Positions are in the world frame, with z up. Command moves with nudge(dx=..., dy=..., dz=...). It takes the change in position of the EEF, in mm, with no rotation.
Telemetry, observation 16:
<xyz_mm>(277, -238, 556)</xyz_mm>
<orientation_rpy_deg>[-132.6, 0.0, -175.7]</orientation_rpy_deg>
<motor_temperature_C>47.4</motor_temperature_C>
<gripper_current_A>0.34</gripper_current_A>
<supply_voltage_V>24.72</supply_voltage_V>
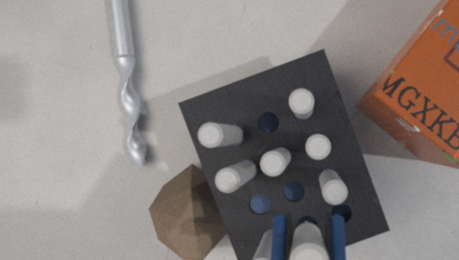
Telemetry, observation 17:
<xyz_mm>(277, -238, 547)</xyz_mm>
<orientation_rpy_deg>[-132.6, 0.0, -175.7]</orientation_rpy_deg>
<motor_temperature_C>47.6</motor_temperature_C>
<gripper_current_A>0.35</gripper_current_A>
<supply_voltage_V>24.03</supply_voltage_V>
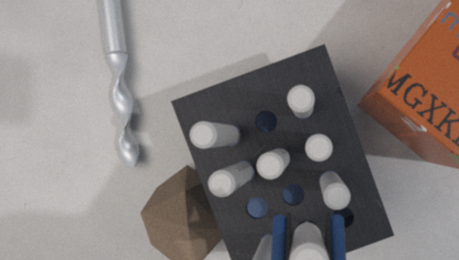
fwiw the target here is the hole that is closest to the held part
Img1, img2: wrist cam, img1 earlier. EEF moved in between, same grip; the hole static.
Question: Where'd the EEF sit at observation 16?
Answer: (277, -238, 556)

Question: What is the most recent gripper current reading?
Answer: 0.35 A
